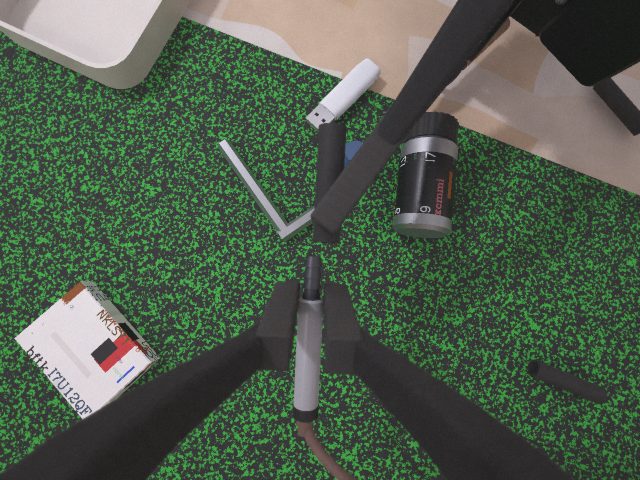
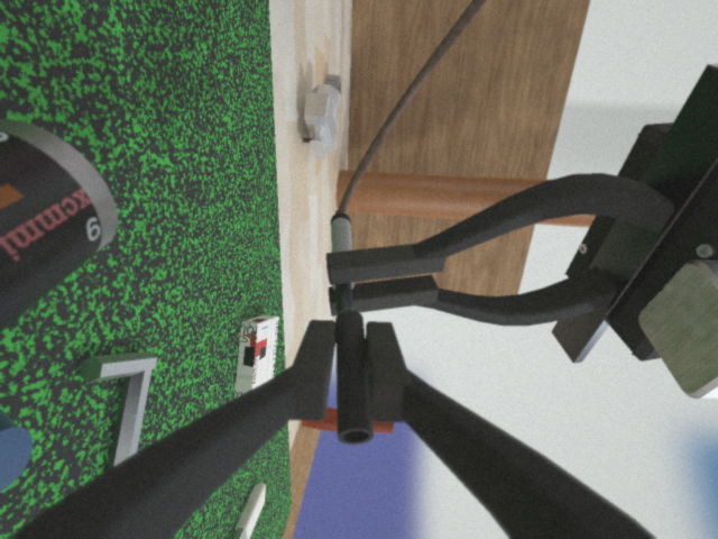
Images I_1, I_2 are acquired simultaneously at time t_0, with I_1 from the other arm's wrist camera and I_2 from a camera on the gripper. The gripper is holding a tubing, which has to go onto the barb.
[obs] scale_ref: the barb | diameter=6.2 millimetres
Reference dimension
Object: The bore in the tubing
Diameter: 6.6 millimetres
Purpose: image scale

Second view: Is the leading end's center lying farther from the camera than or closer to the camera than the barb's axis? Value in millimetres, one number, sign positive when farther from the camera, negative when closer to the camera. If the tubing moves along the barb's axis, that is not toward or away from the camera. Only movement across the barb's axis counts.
-4.0
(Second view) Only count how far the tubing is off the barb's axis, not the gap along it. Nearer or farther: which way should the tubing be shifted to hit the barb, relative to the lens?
Farther
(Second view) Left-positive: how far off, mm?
-1.5 mm
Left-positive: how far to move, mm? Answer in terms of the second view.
1.5 mm
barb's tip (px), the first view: x=313, y=256
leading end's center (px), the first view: x=326, y=242
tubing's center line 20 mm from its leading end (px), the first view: x=329, y=181
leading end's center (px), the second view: x=349, y=318
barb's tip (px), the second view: x=344, y=315
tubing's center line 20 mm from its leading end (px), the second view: x=352, y=374
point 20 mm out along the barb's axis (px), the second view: x=346, y=367
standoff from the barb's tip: 4.9 mm
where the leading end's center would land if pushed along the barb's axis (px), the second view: x=348, y=307
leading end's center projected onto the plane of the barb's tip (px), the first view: x=325, y=257
